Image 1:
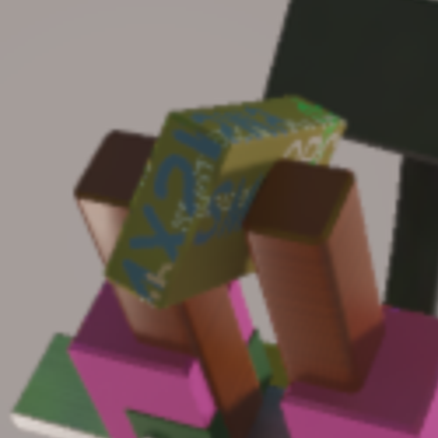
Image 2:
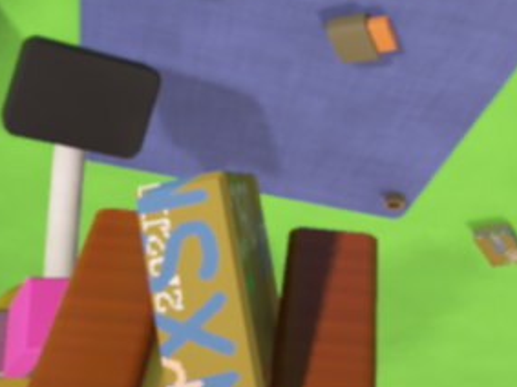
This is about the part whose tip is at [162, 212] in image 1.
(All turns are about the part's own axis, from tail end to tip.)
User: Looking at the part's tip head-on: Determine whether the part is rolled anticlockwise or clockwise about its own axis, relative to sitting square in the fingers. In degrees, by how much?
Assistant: 17° clockwise
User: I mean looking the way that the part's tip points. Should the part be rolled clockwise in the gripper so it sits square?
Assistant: Yes
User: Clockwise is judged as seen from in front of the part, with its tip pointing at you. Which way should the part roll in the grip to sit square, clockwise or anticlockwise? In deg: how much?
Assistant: 17° anticlockwise
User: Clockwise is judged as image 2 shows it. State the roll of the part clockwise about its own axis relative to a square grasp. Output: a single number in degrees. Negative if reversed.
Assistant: -17
